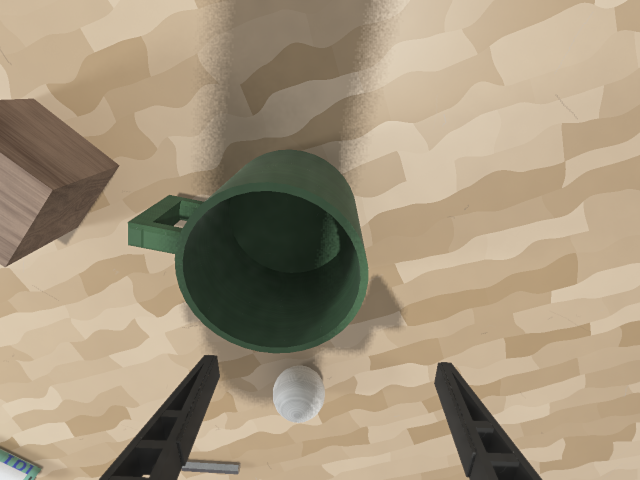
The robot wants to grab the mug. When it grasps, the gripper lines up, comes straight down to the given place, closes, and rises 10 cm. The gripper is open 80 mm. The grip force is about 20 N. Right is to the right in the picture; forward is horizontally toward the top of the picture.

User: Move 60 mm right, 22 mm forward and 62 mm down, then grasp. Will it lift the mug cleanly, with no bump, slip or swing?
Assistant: No

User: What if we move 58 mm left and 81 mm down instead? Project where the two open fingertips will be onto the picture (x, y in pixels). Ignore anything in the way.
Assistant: (162, 263) and (297, 266)

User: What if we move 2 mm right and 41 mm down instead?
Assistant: (248, 303) and (417, 308)

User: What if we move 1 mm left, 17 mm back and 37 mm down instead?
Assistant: (242, 337) and (408, 342)

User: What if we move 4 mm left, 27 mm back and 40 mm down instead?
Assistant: (239, 349) and (398, 353)

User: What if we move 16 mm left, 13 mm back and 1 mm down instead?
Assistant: (183, 390) and (389, 397)
